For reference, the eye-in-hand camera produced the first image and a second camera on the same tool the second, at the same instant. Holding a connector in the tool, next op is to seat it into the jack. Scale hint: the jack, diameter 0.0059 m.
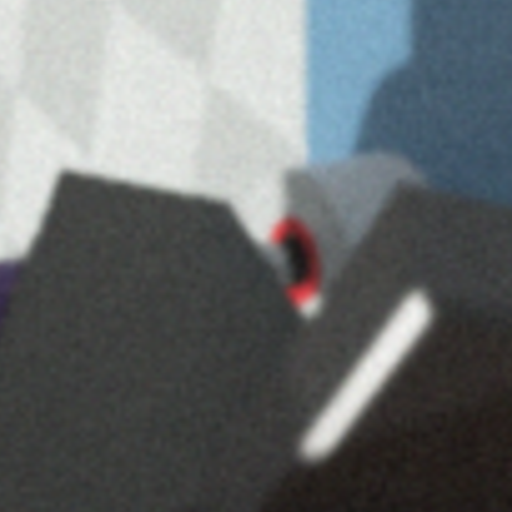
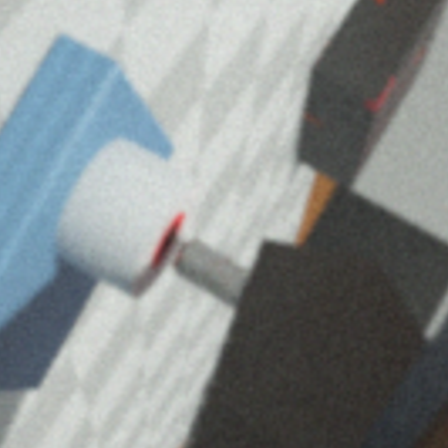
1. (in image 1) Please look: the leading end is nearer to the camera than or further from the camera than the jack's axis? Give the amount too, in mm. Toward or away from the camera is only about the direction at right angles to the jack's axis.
0.6 mm nearer
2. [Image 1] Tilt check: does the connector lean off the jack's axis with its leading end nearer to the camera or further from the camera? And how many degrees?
2° further
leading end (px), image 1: [277, 266]
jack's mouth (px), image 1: [293, 260]
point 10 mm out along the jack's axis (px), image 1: [206, 277]
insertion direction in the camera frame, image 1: [0.86, -0.14, 0.48]
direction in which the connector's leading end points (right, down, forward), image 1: [0.85, -0.11, 0.51]
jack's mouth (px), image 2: [167, 240]
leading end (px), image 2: [180, 252]
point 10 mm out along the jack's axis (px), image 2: [232, 276]
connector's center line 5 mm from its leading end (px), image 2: [212, 271]
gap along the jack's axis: 2.4 mm
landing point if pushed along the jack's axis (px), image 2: [165, 244]
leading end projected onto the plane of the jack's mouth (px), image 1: [297, 262]
